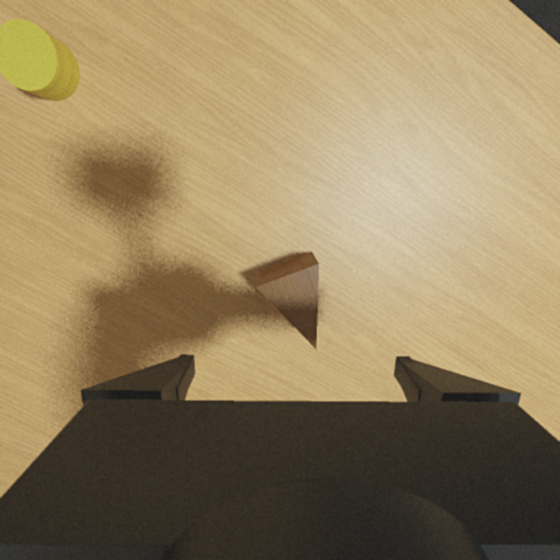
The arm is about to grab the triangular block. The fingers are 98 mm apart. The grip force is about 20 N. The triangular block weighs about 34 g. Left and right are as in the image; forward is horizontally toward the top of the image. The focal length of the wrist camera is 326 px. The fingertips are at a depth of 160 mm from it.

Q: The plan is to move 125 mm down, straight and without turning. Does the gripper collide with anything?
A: Yes.

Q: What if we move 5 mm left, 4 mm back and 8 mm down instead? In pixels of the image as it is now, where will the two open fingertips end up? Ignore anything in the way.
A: (190, 364) and (379, 365)

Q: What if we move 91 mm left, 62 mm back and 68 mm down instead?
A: (99, 393) and (232, 394)
